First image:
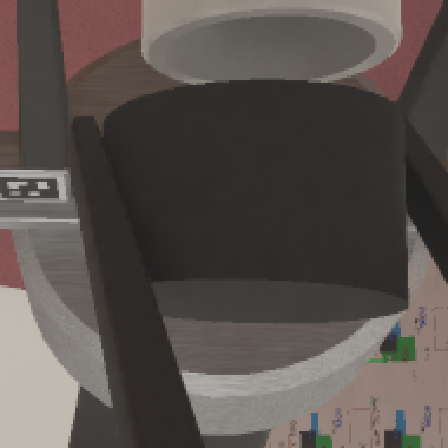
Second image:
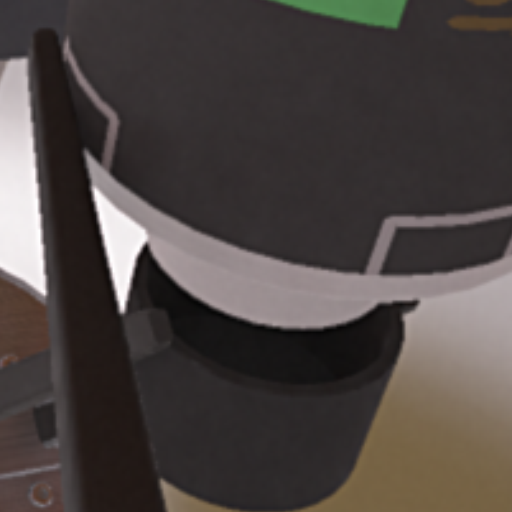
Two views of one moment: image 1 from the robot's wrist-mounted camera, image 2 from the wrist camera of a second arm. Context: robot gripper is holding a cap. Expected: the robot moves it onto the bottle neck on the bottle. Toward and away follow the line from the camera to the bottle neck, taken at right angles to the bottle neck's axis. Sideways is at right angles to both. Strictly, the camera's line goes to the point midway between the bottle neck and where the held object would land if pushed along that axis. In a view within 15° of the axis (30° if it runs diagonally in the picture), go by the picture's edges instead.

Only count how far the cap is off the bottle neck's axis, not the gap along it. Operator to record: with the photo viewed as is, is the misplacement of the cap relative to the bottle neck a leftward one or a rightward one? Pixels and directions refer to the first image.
Leftward
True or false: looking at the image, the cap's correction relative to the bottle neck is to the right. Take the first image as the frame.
True
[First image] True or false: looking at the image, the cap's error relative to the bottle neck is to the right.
False
